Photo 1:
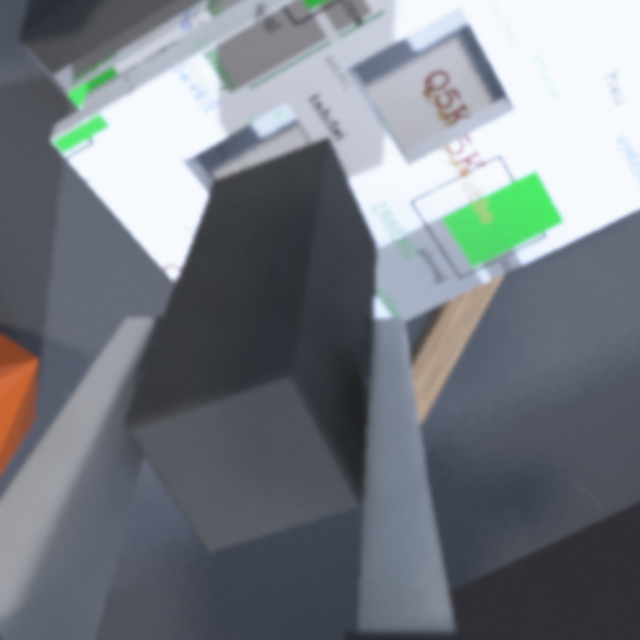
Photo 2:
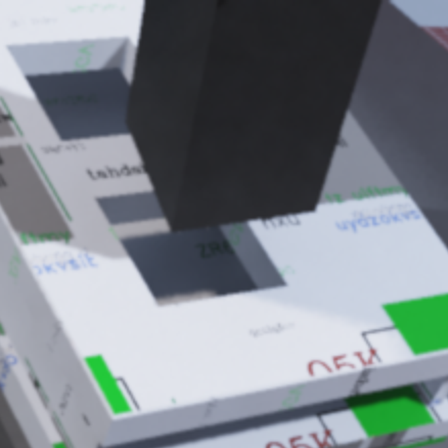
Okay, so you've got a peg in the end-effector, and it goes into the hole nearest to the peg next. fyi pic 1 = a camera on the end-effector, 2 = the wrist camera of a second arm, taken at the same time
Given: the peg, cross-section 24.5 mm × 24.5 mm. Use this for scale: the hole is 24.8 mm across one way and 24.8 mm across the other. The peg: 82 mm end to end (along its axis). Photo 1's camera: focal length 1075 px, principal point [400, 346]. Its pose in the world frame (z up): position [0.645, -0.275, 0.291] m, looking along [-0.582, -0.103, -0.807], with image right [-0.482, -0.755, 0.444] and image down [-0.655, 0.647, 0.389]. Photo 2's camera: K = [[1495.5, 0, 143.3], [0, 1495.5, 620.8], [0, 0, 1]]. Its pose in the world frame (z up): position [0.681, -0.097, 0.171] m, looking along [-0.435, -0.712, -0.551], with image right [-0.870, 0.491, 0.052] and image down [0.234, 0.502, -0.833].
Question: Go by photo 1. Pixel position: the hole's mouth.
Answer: [268, 179]
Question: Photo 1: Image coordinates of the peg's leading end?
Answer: [297, 210]
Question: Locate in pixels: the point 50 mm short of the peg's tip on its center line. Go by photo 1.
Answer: [271, 343]
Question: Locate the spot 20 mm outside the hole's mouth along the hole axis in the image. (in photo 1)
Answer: [266, 233]
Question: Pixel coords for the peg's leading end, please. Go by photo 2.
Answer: [218, 170]
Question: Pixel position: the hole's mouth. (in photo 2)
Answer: [191, 241]
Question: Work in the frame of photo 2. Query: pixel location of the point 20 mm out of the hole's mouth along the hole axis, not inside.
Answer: [228, 145]
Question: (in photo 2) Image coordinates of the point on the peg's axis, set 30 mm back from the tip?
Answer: [254, 14]
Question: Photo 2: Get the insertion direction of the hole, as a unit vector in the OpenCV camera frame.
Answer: [-0.26, 0.54, 0.80]
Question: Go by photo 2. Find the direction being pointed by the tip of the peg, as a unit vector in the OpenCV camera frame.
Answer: [-0.13, 0.49, 0.86]
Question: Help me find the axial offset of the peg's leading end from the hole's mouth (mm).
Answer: 10.5 mm
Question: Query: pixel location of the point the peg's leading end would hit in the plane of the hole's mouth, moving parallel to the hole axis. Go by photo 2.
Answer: [199, 219]
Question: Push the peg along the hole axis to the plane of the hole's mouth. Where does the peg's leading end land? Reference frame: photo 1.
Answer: [297, 183]
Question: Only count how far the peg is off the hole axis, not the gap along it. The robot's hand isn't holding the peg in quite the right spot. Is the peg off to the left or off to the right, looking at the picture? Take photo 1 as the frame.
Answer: It's off to the right.
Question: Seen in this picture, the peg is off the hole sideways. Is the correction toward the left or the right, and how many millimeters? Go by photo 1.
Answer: Toward the left, 6.0 mm
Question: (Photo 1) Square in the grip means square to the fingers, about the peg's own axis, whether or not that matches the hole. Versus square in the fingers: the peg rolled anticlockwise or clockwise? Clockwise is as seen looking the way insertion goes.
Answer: Anticlockwise
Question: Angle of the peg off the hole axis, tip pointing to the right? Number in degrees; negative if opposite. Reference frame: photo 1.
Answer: +4.9
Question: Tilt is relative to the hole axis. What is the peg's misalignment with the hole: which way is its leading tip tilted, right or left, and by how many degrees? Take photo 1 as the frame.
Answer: Right, 4.9 degrees
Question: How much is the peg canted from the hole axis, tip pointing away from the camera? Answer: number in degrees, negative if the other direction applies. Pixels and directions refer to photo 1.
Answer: +7.0
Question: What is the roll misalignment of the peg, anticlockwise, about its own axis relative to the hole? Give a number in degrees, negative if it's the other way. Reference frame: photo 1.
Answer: -7.7
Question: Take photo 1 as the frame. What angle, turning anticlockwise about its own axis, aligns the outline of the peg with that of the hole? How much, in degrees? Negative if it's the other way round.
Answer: +7.7
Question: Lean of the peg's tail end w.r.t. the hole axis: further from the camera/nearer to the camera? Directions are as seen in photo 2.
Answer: Nearer
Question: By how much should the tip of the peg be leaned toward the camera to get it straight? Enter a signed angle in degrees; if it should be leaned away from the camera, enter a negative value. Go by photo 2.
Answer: 5.8°
